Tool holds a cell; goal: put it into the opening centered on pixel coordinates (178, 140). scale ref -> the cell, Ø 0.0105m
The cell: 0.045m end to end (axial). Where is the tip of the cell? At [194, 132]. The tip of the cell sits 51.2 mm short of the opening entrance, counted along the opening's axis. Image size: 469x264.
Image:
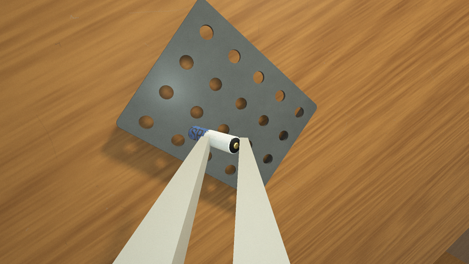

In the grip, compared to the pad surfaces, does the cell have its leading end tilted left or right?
left
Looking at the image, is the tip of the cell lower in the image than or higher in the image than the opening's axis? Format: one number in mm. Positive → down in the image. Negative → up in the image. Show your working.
Leading end at [194, 132], opening at [178, 140]
Gap along the axis ≈ 51.2 mm
Pushed straight in, it lands at [187, 121]
Its miss has a component of 18.3 px up in the image
Scale that way ≈ 0.98 px/mm
Offset = 18.3 / 0.98 = 18.7 mm
Answer: -18.7
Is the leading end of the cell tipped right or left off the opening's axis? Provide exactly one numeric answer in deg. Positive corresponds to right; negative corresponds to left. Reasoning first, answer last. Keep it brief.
Leading end at [194, 132]
30 mm back along its center line: [219, 140]
If it were straight, that would be at [200, 143]
The difference has a component of 20.9 px right
At about 1.6 px/mm, that's 20.9 / 1.6 = 13.1 mm
Its tail end leans asin(13.1 / 30) = 26° that way, so its leading end points left
Answer: -26
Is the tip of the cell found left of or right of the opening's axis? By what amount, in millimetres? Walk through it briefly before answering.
Leading end at [194, 132], opening at [178, 140]
Gap along the axis ≈ 51.2 mm
Pushed straight in, it lands at [187, 121]
Its miss has a component of 11.0 px right
Scale that way ≈ 1.04 px/mm
Offset = 11.0 / 1.04 = 10.6 mm
Answer: right, 10.6 mm
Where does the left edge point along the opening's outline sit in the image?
[171, 141]
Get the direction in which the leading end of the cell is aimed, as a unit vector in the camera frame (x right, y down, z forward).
[-0.70, -0.17, 0.70]
